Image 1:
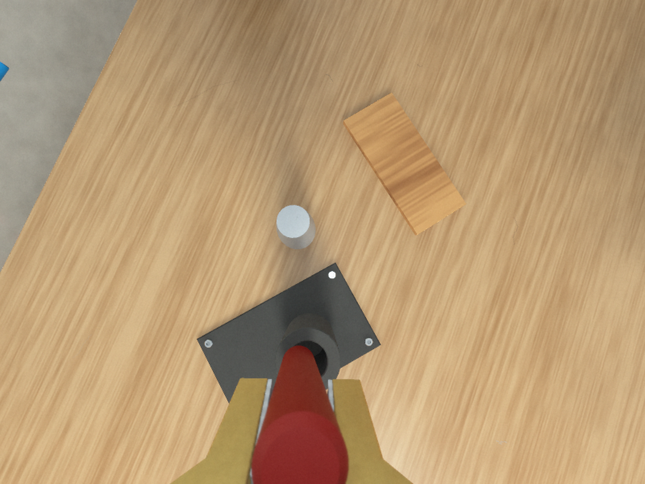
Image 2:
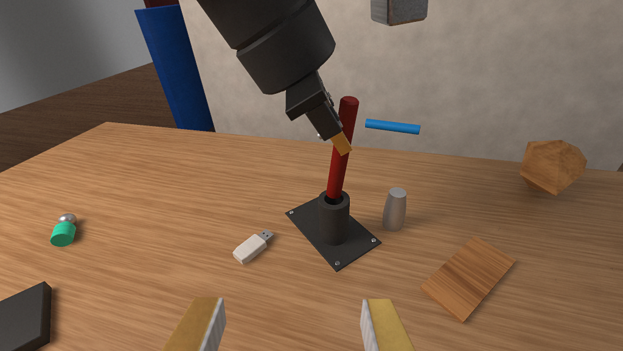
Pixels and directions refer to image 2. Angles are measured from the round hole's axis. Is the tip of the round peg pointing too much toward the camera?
No
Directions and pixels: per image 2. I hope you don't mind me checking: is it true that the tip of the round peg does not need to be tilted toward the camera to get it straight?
No
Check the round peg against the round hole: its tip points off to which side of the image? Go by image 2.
Left
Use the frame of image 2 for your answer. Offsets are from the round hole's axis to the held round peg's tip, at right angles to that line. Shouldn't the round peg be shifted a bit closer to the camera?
Yes
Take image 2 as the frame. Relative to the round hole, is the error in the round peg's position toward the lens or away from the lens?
Away from the lens
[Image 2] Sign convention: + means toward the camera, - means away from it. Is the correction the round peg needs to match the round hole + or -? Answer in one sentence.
The correction is +.
